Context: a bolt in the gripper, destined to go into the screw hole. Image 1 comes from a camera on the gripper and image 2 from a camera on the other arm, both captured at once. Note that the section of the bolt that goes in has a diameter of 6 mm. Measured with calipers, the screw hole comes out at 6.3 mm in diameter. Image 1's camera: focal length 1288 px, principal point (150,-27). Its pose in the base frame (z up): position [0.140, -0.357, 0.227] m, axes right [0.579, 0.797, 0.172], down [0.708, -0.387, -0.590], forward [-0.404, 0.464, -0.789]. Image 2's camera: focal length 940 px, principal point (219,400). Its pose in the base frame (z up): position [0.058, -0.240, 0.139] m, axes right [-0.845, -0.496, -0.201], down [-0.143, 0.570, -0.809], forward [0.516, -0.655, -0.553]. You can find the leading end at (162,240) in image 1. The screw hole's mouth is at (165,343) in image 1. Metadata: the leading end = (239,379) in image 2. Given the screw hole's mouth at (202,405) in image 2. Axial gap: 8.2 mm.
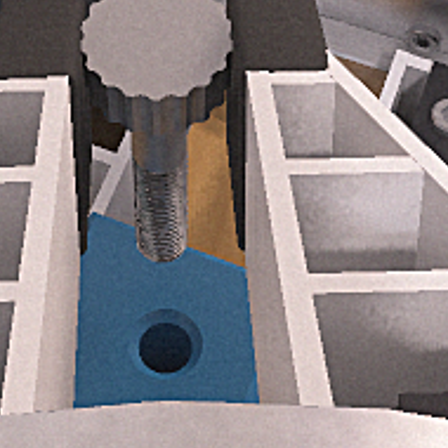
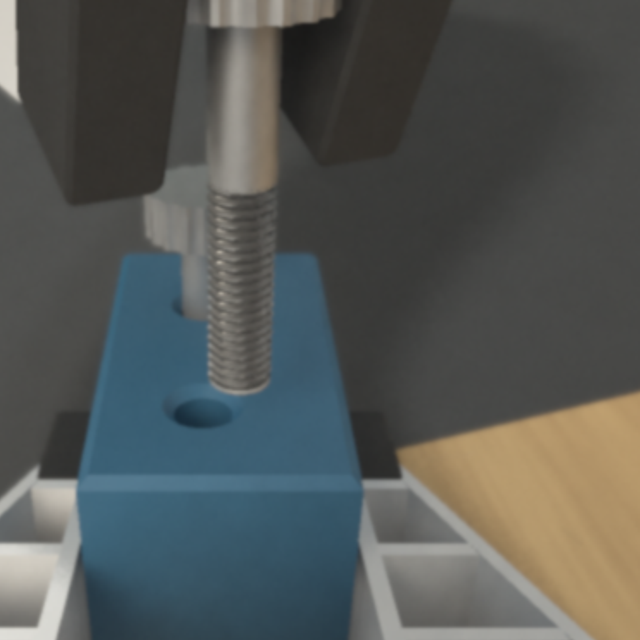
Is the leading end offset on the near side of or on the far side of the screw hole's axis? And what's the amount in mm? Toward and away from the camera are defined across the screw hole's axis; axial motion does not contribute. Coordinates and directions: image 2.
8.0 mm to the near side

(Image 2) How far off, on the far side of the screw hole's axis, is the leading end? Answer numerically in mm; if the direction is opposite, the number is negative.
-8.0

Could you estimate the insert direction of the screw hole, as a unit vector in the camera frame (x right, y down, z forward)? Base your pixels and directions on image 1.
[0.02, 0.65, 0.76]

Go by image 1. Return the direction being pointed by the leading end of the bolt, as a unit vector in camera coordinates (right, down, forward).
[0.02, 0.65, 0.76]

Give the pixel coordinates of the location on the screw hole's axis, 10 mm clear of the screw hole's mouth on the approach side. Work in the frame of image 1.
(164,304)

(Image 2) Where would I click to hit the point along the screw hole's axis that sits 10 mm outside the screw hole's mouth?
(201,321)

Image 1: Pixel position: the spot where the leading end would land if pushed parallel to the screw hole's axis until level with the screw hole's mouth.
(162,274)

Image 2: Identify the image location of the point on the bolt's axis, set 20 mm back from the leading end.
(242,173)

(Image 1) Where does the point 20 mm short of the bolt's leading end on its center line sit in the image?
(159,146)

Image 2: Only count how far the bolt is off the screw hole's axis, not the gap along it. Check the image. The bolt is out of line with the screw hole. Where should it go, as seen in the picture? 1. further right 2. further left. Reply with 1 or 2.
2

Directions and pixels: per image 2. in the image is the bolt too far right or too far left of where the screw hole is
too far right

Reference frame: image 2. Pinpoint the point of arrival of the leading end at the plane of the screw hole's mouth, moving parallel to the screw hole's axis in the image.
(238,449)

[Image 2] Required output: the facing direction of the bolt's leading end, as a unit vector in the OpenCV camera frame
[0.00, 0.84, 0.55]
